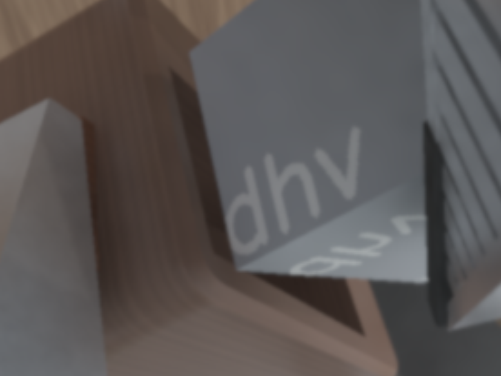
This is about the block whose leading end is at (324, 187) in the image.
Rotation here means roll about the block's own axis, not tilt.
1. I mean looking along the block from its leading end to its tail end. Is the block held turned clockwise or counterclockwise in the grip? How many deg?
Clockwise, 22°
